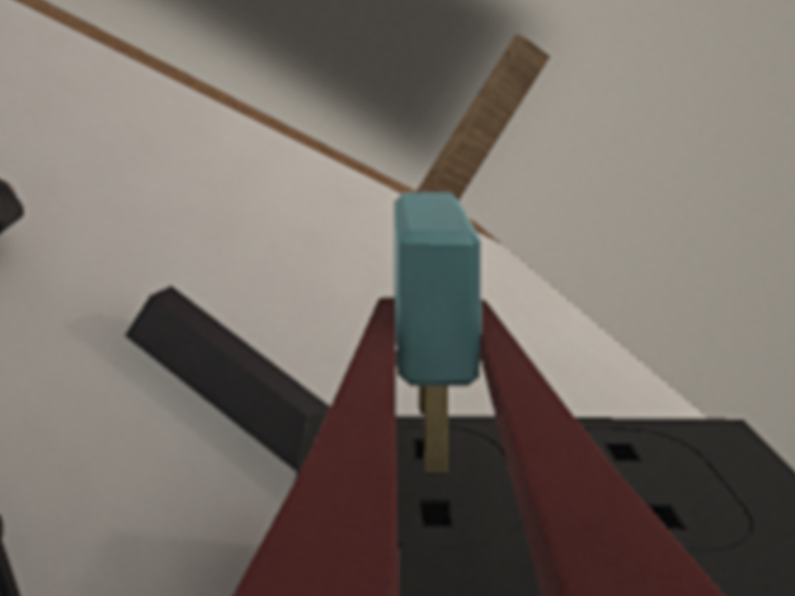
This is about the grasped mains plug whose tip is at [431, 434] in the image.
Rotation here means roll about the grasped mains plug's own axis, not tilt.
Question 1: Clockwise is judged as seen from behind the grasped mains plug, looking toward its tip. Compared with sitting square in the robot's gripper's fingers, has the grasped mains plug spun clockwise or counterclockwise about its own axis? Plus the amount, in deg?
Counterclockwise, 1.0 deg

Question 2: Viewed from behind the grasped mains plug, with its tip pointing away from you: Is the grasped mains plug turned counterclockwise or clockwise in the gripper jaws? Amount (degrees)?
Counterclockwise, 1.0 deg
